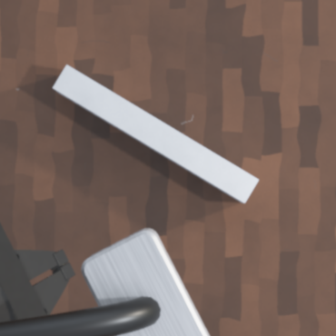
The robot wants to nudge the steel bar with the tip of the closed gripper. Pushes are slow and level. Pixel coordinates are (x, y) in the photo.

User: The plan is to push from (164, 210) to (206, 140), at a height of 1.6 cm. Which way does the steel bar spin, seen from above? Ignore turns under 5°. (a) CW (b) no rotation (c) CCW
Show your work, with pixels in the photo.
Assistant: In the photo, it goes mostly up.
The center of mass is at (156, 135).
The push's line passes right of the center of mass.
Pushing up, right of the center of mass, turns it counterclockwise.
Answer: c
